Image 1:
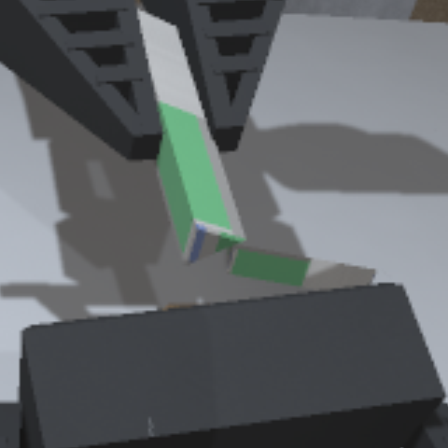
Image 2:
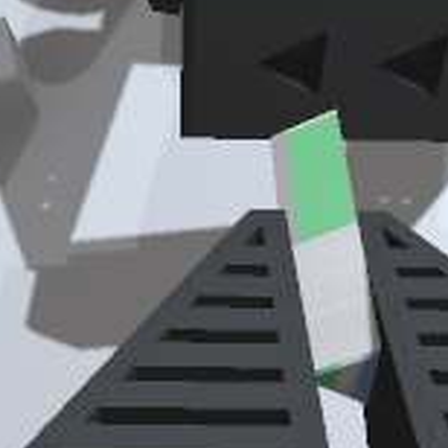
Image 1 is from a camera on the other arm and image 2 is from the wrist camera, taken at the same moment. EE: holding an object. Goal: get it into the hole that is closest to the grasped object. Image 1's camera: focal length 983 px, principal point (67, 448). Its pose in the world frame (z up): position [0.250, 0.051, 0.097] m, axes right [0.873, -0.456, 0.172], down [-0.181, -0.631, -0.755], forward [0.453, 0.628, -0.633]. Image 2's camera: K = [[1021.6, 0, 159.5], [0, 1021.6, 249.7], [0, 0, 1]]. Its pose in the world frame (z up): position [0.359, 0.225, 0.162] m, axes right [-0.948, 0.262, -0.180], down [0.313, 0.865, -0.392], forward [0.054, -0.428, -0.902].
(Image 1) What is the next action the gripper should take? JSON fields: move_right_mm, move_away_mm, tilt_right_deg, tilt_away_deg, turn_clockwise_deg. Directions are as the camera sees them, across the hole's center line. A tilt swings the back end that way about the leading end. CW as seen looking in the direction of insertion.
{"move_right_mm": 0.0, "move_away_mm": 0.0, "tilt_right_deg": 0, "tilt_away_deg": 0, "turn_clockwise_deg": 0}
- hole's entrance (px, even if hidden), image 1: (239, 349)
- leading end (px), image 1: (208, 245)
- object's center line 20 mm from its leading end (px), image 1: (178, 143)
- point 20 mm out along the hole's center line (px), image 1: (206, 236)
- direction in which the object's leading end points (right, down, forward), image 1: [0.18, 0.89, -0.41]
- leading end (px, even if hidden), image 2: (310, 135)
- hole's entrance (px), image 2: (299, 65)
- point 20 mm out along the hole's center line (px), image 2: (311, 143)
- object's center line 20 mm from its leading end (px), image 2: (325, 228)
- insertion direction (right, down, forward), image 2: [0.01, -0.69, 0.72]
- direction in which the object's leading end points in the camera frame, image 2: [0.01, -0.69, 0.72]
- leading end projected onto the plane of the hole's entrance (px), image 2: (299, 65)
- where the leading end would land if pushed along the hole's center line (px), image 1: (239, 349)
